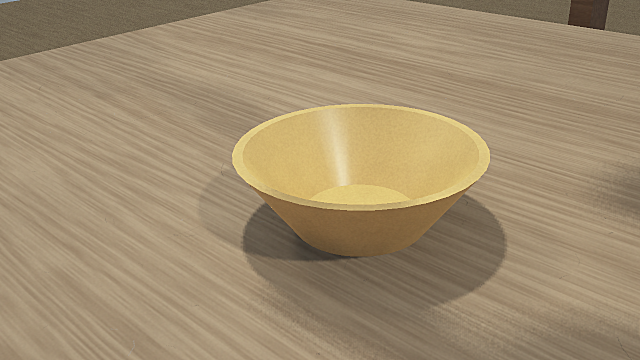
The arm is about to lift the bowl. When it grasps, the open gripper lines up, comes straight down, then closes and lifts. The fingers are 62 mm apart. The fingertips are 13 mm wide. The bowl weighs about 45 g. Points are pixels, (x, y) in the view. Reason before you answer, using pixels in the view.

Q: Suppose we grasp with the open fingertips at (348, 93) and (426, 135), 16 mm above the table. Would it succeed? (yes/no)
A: Way in: a finger hits the bowl at (416, 110).
Answer: no
